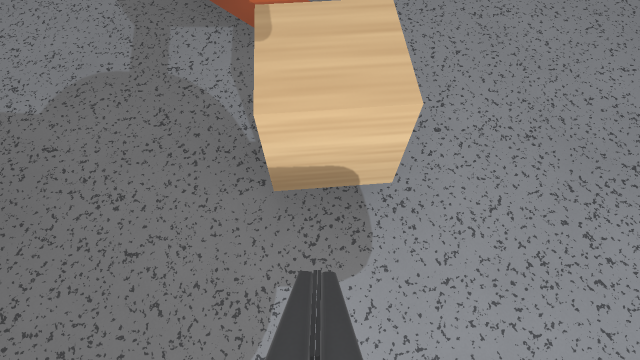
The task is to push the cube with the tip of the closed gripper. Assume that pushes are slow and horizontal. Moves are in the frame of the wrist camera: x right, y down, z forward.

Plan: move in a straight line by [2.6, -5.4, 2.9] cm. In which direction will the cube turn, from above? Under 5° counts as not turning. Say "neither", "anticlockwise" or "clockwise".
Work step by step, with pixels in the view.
The push goes from [317, 281] to [388, 106].
In the view, it goes mostly up.
The center of mass is at [329, 101]. Projected to the push's height, it's at [330, 77].
The push's line passes right of the center of mass.
Pushing up, right of the center of mass, turns it counterclockwise.
Answer: anticlockwise

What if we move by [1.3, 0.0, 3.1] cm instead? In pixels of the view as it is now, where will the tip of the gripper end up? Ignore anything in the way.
[353, 255]

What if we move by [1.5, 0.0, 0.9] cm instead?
[368, 272]
